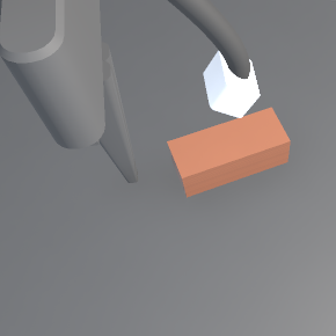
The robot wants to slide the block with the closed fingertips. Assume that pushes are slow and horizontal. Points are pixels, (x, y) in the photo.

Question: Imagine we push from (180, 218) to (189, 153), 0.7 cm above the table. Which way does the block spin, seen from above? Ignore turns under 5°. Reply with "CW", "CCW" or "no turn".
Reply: CW
